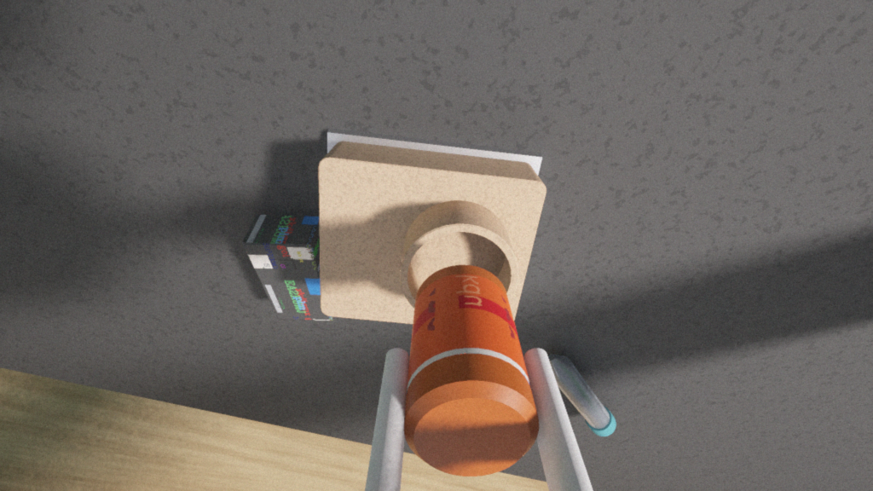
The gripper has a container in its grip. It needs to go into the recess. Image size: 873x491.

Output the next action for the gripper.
It's lined up and straight, so push it straight in.

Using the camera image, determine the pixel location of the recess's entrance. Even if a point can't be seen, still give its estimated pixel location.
(459, 278)

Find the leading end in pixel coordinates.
(461, 300)

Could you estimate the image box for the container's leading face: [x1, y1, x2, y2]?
[422, 267, 499, 331]

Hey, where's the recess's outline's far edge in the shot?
(462, 320)

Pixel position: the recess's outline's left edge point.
(407, 282)

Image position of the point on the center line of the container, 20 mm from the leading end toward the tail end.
(464, 349)

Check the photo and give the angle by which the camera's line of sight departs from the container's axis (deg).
35.2°

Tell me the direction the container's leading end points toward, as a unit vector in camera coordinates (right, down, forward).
[0.01, -0.45, 0.89]

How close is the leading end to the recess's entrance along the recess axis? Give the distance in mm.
13.9 mm

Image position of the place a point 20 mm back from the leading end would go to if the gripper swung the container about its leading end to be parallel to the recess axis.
(465, 349)

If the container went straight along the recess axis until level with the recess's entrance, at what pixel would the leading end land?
(458, 274)

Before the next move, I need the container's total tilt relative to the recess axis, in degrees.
0.3°
